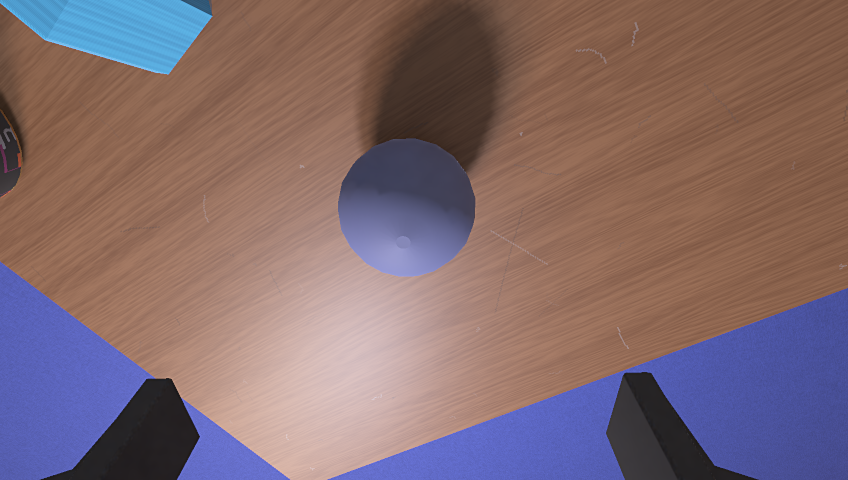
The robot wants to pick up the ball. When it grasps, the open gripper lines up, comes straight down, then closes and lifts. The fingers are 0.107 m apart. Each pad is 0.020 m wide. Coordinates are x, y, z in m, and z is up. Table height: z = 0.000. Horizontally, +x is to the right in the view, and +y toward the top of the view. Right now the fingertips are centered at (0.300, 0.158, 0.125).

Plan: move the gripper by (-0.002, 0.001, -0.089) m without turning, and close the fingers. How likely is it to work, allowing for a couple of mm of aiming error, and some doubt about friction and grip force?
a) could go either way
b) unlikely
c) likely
c

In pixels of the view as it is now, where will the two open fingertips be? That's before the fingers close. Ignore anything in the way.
(287, 235) and (530, 229)
